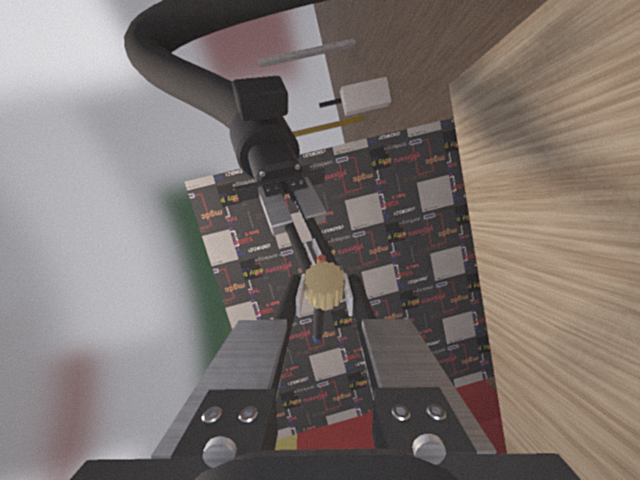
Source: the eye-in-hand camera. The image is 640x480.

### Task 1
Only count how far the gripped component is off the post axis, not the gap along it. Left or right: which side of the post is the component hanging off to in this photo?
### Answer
right

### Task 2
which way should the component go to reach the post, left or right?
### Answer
left

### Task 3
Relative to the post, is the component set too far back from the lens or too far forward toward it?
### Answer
Too far forward toward the lens, 28.9 mm.

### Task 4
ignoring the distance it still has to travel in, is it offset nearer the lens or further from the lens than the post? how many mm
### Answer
nearer the lens, 28.9 mm

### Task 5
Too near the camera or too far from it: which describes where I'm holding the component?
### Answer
Too near the camera.
